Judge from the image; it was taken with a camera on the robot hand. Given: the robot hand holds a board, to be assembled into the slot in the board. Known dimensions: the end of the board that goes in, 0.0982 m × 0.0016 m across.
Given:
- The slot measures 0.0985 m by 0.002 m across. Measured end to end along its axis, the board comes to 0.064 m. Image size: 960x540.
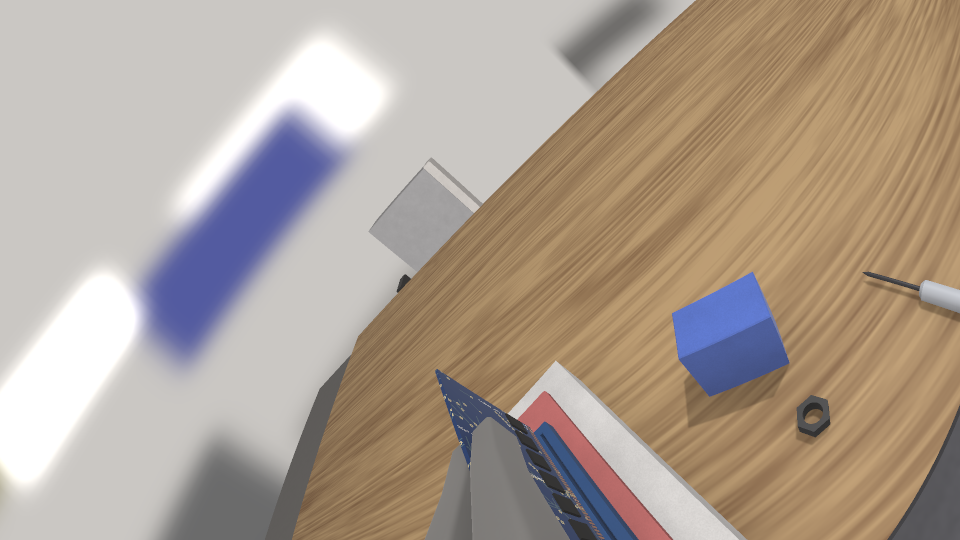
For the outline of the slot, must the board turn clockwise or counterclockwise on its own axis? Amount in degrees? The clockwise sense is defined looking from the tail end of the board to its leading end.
Counterclockwise, 1 degree
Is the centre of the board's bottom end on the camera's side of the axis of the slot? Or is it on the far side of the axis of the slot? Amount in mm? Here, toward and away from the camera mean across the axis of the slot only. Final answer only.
Camera's side, 13.0 mm
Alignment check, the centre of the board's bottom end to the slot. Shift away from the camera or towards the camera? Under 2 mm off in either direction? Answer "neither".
Away
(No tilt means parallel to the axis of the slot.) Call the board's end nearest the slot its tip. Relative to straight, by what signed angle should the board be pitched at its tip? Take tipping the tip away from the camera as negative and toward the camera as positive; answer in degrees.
+2°
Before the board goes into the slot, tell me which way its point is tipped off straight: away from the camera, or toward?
Away
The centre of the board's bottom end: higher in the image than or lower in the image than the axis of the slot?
Lower
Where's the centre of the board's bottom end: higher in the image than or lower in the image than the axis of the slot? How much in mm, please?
Lower, 2.6 mm
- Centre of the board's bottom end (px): (570, 491)
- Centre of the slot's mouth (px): (578, 489)
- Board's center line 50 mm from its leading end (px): (488, 453)
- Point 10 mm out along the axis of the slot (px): (566, 483)
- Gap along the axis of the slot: 19.0 mm
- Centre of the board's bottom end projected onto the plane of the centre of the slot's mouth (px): (594, 502)
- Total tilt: 2 degrees
